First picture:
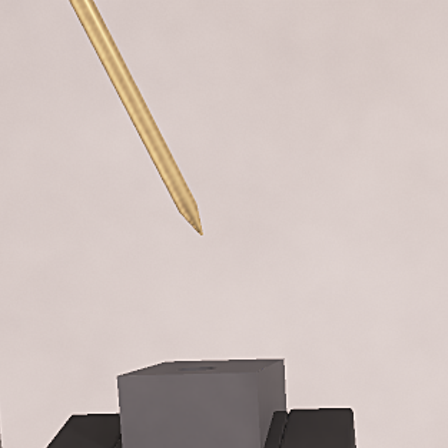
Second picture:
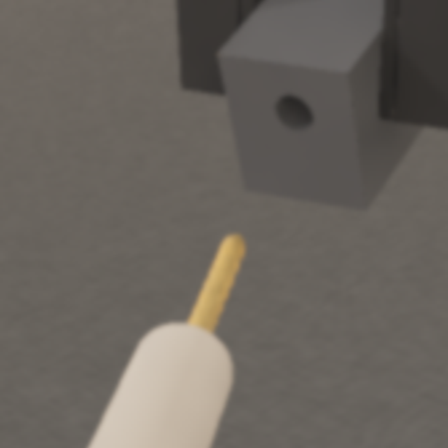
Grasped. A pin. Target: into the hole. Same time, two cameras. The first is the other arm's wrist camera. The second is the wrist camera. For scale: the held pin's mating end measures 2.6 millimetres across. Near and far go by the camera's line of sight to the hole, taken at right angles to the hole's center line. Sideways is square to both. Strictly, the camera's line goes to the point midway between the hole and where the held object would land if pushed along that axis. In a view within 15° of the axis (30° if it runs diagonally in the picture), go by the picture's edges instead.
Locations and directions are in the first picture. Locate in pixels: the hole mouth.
[196, 368]
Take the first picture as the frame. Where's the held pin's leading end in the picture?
[201, 235]
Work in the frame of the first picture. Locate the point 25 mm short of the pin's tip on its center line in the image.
[106, 50]
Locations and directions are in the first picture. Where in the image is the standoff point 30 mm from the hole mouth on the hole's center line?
[181, 133]
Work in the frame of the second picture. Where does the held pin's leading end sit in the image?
[238, 235]
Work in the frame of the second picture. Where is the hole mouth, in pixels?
[294, 113]
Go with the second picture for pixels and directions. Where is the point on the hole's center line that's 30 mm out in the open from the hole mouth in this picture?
[183, 255]
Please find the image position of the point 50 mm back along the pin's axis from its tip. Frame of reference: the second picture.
[164, 415]
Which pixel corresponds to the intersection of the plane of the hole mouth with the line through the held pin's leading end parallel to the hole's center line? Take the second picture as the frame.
[299, 154]
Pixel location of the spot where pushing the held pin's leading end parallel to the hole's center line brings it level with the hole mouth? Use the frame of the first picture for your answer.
[210, 364]
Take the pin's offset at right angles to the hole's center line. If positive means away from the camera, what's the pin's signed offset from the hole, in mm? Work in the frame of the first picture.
+6 mm
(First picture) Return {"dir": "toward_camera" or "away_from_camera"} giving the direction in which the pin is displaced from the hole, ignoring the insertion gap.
{"dir": "away_from_camera"}
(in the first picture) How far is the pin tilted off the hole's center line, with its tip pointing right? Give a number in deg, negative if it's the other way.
24
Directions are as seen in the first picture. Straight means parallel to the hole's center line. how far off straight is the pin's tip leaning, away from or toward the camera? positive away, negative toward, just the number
+12°
